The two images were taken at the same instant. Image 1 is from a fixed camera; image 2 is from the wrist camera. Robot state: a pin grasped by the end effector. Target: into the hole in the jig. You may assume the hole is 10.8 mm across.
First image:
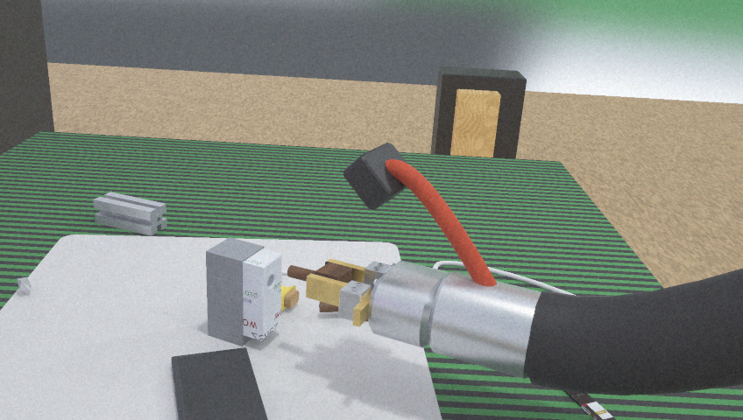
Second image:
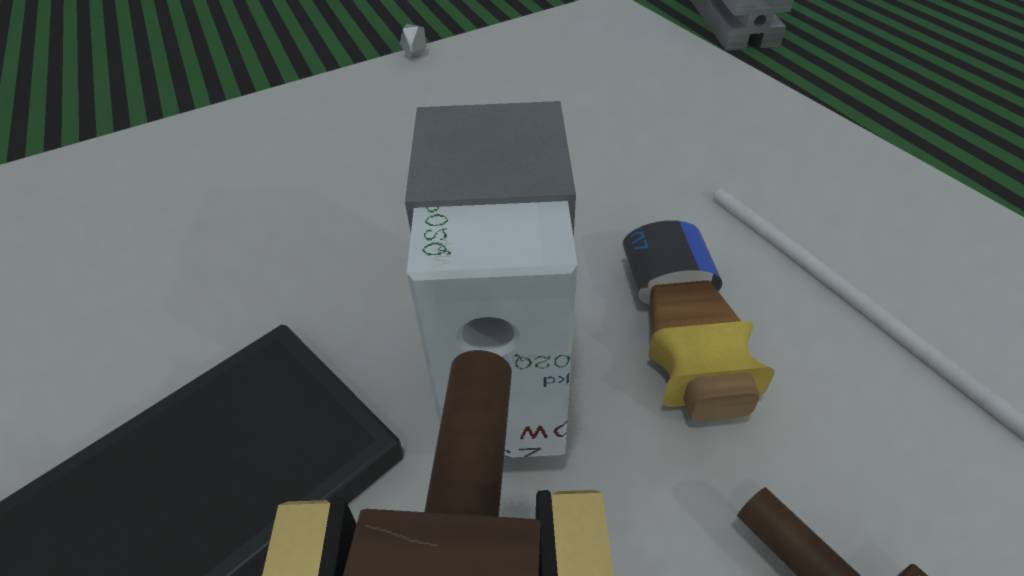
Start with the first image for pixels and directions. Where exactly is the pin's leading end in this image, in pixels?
(290, 271)
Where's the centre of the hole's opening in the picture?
(271, 281)
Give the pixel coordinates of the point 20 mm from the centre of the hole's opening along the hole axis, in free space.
(292, 287)
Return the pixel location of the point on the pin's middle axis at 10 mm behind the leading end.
(300, 273)
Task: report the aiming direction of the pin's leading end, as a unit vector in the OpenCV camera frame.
[-0.86, -0.16, 0.48]
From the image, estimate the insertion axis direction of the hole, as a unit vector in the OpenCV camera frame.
[-0.91, -0.20, 0.37]
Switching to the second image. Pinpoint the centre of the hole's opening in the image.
(488, 338)
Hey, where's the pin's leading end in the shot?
(481, 370)
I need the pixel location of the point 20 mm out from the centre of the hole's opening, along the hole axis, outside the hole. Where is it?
(489, 423)
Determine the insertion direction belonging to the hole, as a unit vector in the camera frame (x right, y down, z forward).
[-0.04, -0.73, 0.68]
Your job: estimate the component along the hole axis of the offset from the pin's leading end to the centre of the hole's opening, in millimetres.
19 mm
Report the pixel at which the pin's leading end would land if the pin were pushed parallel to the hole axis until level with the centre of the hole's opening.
(481, 288)
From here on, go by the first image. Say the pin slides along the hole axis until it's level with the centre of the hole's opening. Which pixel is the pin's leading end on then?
(271, 265)
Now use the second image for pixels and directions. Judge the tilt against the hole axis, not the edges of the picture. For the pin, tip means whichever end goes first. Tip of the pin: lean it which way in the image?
Left
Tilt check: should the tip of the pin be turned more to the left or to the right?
left
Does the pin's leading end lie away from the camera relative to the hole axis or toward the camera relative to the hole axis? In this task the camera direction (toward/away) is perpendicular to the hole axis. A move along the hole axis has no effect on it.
Toward
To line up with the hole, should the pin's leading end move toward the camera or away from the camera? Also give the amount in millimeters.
Away, 15 mm
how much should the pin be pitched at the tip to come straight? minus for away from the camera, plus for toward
+3.9°
